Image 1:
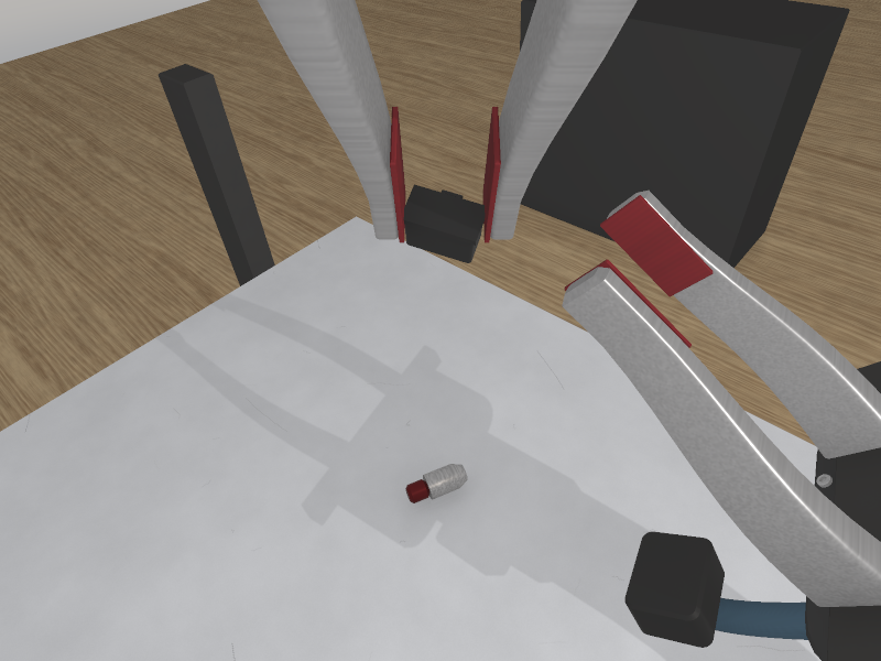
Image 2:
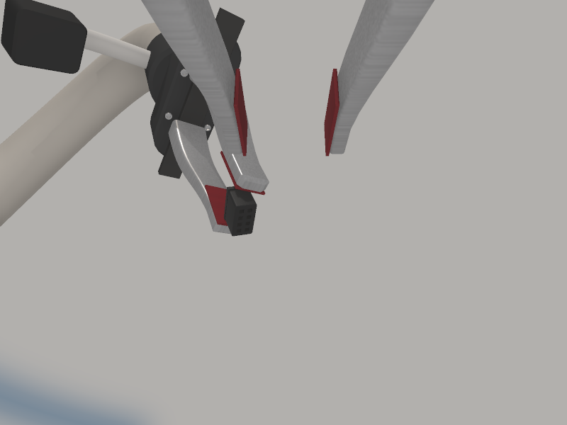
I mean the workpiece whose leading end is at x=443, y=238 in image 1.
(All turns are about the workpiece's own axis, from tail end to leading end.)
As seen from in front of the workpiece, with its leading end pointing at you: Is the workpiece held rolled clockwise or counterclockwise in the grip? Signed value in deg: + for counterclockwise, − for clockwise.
19

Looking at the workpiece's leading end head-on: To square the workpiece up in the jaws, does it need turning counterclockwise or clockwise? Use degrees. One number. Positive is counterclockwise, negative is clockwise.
-19

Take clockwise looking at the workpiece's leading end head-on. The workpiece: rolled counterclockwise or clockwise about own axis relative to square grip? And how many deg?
19° counterclockwise
